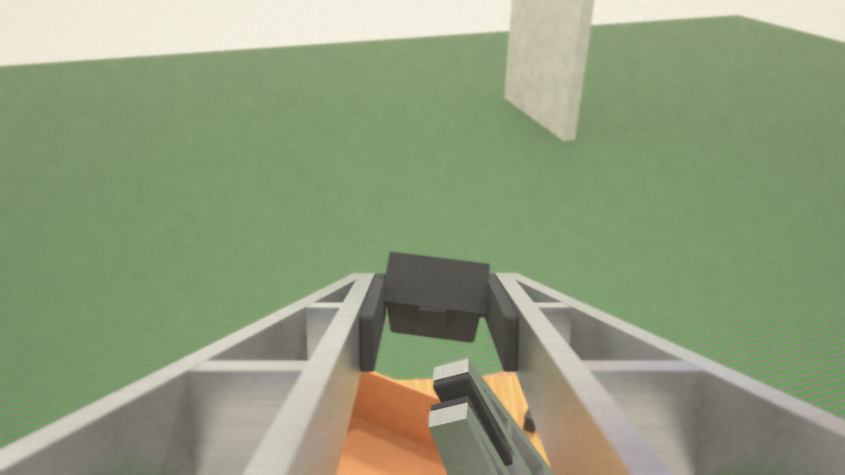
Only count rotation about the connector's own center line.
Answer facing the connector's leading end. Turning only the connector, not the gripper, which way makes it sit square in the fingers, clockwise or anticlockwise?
clockwise

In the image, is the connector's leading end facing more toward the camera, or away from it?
away
